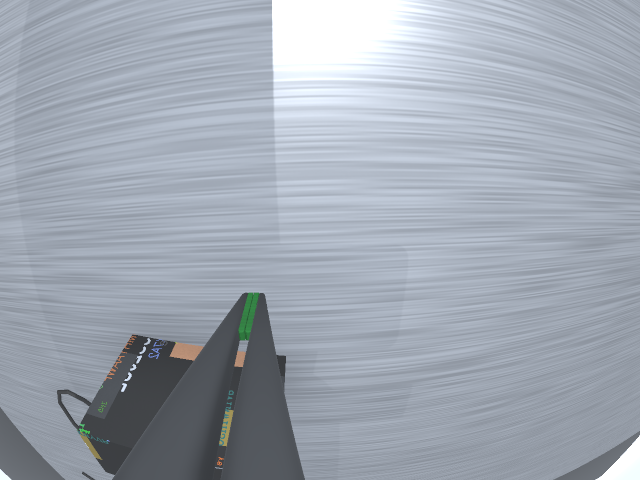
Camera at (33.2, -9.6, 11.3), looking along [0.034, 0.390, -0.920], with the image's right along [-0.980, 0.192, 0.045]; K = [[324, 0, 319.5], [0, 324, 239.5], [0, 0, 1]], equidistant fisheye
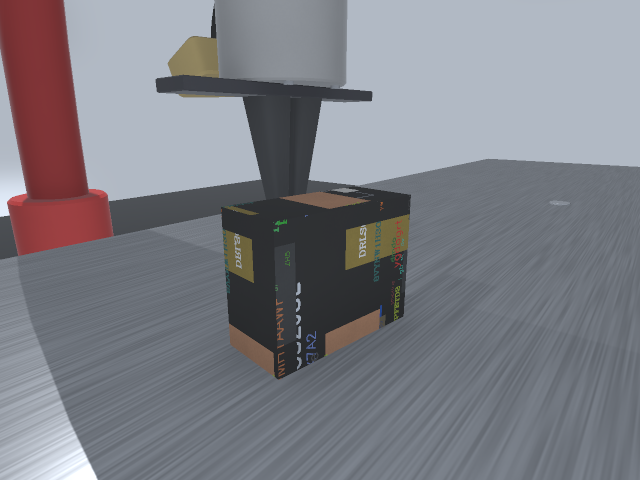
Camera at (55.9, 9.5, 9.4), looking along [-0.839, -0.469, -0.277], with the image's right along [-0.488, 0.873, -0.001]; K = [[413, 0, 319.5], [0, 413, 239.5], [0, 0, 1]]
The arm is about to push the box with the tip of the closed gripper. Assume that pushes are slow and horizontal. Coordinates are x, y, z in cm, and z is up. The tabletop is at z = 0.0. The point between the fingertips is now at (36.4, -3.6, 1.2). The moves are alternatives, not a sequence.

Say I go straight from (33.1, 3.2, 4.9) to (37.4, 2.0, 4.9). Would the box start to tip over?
No.

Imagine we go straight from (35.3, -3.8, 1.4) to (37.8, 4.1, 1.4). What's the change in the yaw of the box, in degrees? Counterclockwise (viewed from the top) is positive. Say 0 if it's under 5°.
-47

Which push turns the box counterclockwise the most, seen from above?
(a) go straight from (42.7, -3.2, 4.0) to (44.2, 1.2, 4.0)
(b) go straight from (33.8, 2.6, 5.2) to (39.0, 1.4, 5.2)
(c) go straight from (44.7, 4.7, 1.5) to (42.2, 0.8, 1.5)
(a)

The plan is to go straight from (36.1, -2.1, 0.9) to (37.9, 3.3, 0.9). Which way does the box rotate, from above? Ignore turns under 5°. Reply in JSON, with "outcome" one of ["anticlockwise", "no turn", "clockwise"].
{"outcome": "clockwise"}

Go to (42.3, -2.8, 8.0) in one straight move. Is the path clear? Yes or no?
Yes
